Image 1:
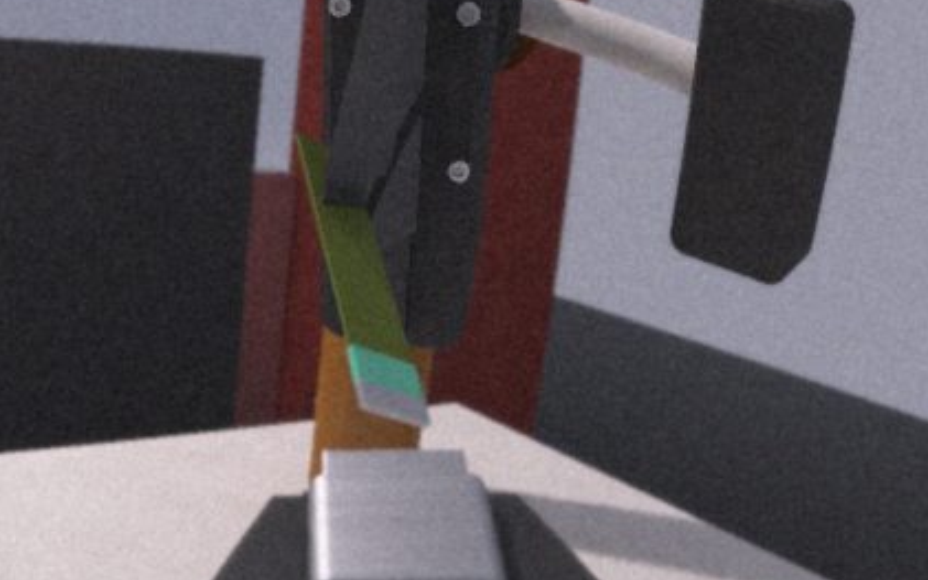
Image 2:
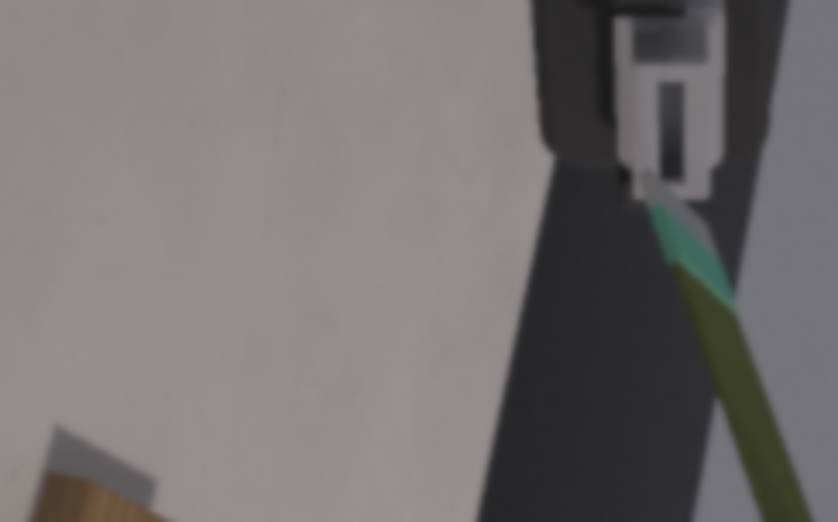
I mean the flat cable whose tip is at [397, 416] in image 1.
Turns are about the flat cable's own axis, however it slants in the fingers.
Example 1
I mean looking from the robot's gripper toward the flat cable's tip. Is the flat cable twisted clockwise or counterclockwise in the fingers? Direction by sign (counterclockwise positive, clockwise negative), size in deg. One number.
30

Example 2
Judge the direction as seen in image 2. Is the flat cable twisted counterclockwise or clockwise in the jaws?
counterclockwise

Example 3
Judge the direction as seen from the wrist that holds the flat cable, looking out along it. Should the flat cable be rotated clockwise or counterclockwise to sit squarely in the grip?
clockwise

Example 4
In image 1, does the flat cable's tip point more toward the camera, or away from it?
toward

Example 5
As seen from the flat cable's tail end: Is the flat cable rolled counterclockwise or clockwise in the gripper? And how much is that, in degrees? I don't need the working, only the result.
counterclockwise, 30°
